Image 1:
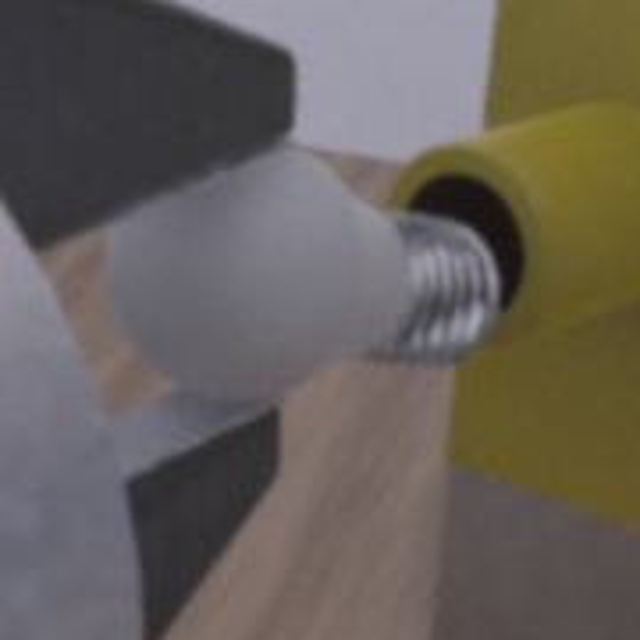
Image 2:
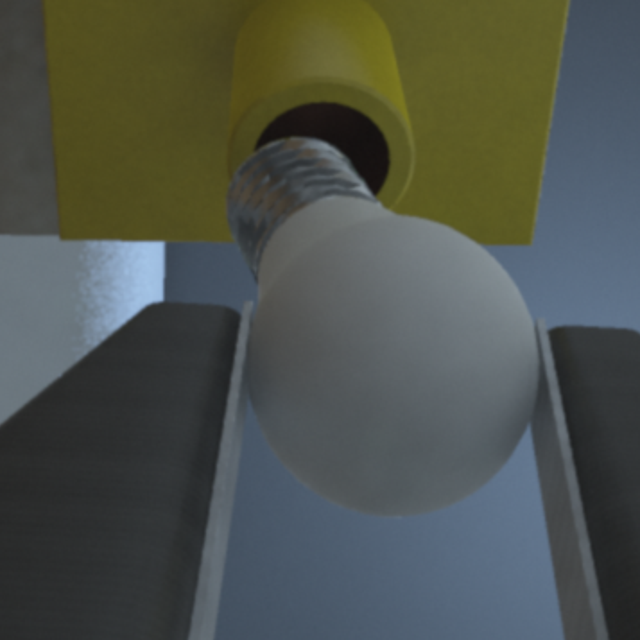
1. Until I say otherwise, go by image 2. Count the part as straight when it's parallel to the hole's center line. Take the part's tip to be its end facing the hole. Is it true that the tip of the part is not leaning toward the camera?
Yes

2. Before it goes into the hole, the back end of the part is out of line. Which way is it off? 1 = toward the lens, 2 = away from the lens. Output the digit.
1

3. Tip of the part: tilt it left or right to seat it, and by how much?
Right by 16°

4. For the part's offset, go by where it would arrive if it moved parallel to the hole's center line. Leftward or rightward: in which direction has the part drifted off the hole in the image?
Leftward

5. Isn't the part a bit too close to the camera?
No
